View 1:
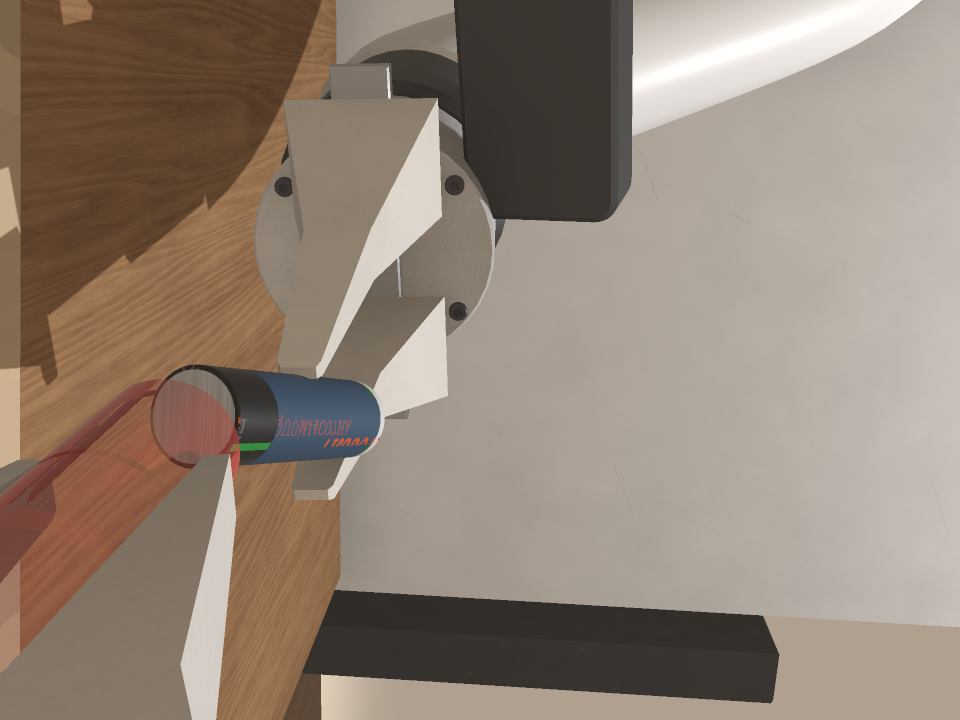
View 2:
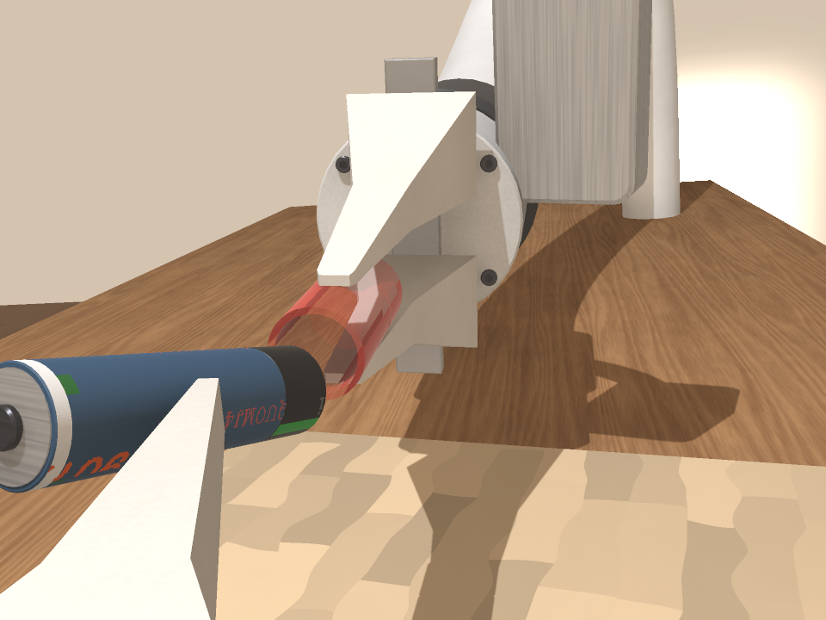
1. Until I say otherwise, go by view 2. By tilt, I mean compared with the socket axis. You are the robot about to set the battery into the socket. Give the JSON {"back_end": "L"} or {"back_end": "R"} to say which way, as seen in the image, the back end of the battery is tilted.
{"back_end": "L"}

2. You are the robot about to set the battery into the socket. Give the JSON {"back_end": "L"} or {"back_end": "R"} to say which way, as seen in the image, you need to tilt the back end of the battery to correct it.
{"back_end": "R"}

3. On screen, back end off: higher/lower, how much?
Higher, 16.4°

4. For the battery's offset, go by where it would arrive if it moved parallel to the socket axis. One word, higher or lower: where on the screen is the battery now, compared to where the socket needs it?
lower

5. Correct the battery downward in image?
No
